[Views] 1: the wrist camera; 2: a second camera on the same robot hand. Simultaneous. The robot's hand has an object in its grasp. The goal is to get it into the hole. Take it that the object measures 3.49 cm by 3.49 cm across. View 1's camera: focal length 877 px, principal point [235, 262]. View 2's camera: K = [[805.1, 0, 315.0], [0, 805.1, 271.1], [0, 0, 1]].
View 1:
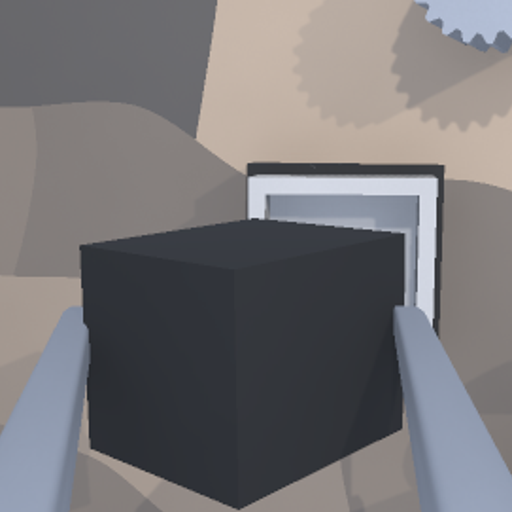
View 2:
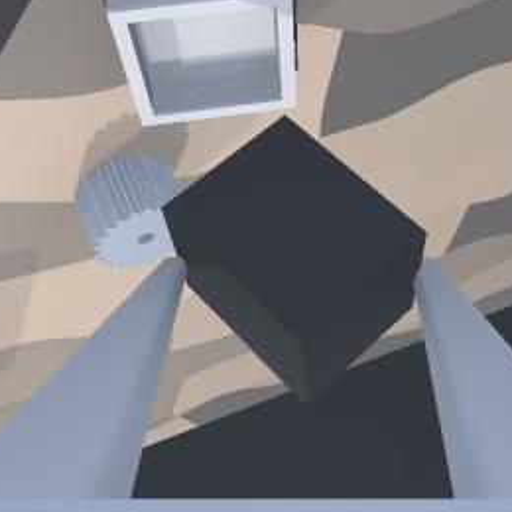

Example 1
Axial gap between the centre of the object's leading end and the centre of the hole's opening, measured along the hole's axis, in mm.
44.0 mm

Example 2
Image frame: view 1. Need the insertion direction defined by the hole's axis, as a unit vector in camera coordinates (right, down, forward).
[0.15, -0.14, 0.98]

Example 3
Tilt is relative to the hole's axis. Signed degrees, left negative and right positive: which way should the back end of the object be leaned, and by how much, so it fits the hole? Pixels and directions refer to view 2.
-35°

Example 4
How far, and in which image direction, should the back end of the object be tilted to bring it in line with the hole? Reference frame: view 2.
35° to the left

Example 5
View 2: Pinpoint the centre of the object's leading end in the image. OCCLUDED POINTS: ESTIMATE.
[233, 204]

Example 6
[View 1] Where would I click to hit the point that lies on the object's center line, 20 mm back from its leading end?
[252, 339]

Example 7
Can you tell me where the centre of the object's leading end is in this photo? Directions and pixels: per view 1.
[324, 317]

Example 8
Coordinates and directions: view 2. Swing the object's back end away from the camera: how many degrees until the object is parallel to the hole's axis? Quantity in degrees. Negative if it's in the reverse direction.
4

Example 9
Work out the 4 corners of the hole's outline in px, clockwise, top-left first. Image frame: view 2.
[126, 23], [276, 5], [282, 100], [154, 116]

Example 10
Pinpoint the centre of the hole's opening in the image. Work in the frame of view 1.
[340, 270]

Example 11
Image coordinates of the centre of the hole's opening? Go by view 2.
[210, 65]

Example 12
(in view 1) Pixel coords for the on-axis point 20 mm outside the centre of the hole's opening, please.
[336, 284]

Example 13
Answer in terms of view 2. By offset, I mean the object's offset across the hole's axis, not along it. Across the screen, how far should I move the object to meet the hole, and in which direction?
1.2 mm to the left

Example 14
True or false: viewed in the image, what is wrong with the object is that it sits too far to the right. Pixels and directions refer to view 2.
True

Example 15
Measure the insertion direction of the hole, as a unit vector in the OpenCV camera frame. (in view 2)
[-0.15, -0.89, 0.44]

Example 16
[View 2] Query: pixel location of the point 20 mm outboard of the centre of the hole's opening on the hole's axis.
[218, 127]

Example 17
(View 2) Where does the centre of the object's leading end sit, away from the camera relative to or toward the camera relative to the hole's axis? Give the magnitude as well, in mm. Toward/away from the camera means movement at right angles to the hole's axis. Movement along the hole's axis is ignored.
Toward, 2.3 mm

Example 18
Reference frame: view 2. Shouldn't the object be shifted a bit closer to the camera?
No

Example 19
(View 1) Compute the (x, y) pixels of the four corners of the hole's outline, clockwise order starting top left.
[265, 193], [419, 195], [415, 348], [264, 342]

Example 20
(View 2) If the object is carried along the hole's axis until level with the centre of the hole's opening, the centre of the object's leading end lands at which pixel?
[215, 58]

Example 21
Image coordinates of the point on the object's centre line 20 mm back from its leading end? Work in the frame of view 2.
[292, 258]

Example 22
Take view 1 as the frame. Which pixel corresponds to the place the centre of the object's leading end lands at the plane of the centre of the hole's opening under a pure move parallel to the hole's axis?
[334, 280]
